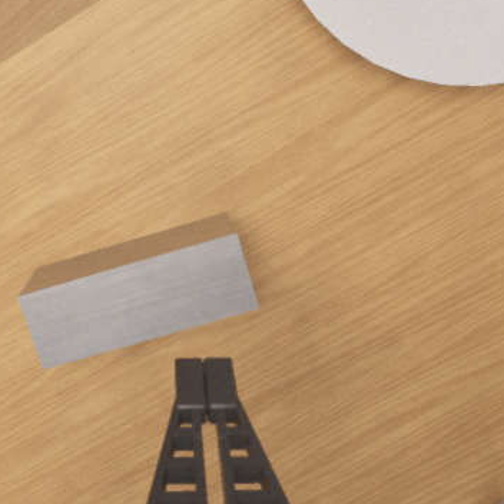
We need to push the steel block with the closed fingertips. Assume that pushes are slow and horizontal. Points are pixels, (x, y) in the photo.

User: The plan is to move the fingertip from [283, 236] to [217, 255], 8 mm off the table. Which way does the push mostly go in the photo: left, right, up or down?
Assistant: left

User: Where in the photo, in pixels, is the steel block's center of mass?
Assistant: [140, 286]

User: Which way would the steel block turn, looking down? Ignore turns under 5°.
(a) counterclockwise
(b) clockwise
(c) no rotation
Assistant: c
